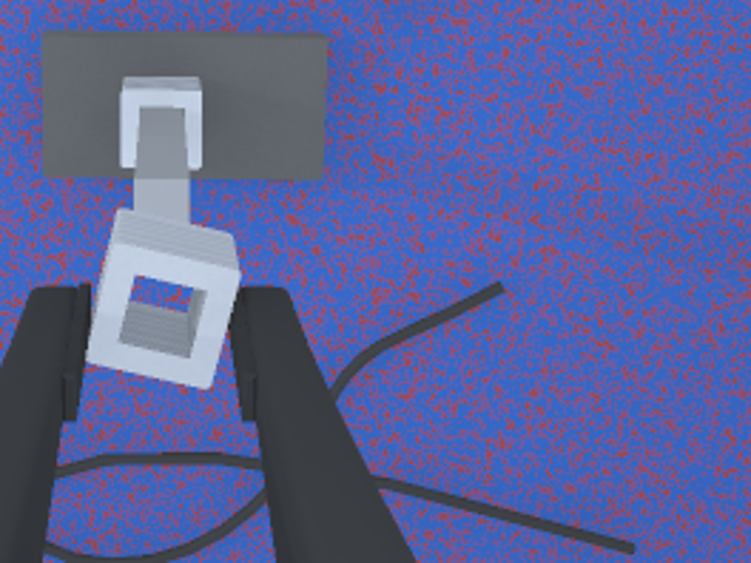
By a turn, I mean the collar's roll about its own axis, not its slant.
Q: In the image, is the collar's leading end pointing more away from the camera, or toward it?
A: away
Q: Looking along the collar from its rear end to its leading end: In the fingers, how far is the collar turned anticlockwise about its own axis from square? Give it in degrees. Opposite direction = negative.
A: -13.7
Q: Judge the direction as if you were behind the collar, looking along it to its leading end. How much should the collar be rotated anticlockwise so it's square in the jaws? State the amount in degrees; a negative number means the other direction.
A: 13.7
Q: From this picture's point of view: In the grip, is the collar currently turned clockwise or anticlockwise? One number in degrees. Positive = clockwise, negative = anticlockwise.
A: 13.7
